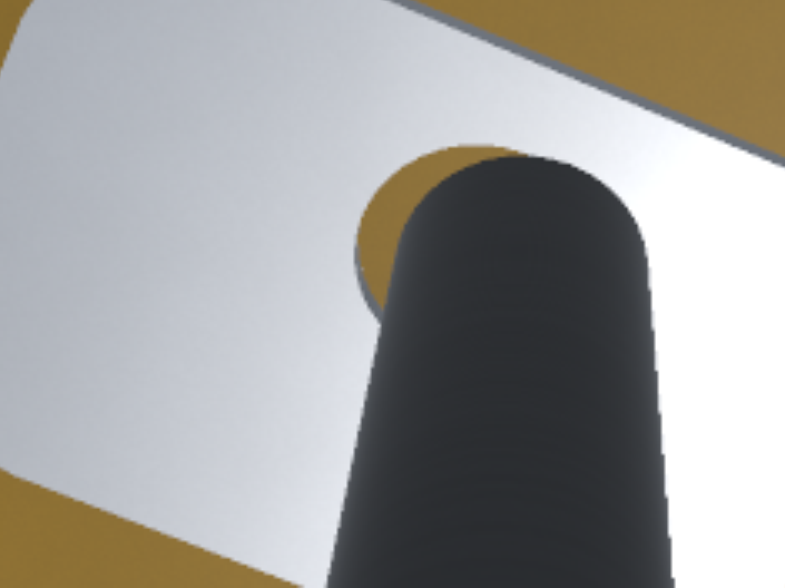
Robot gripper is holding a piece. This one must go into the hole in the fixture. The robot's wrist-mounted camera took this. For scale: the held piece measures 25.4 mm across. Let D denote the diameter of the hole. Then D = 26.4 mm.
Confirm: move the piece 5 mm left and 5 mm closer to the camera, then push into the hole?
No. That move goes the wrong way. Move the piece 5 mm left and 5 mm farther from the camera. Then slide it straight in.
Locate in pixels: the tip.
[521, 274]
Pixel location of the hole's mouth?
[478, 259]
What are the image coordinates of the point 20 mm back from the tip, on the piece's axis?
[514, 380]
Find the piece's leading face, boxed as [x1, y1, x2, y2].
[394, 155, 648, 389]
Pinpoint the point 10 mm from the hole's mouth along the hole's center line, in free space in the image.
[471, 308]
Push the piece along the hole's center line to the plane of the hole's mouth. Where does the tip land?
[526, 221]
